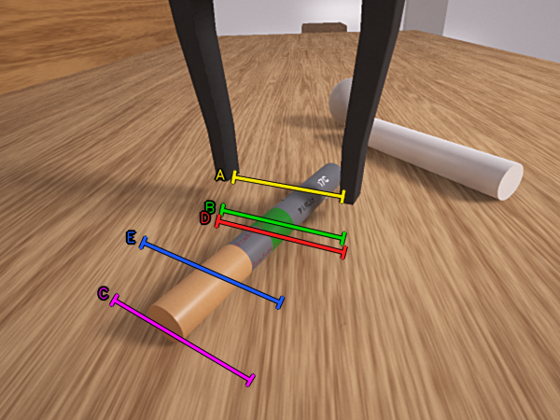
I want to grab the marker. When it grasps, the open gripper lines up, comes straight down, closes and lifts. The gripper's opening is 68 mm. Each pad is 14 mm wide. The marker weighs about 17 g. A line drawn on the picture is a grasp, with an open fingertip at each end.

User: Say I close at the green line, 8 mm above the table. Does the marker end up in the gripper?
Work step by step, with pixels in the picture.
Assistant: Open fingertips: [222, 210] and [343, 238]
Way in: clear.
The fingers overlap it by 8 mm from their tips.
Width at the pads: 16 mm
Once gripped, the pads press on it head-on.
Weight: about 17 g
Center of mass: [273, 227], 5 mm horizontally from the middle of where it's gripped
The pads can hold that.
Answer: Yes.
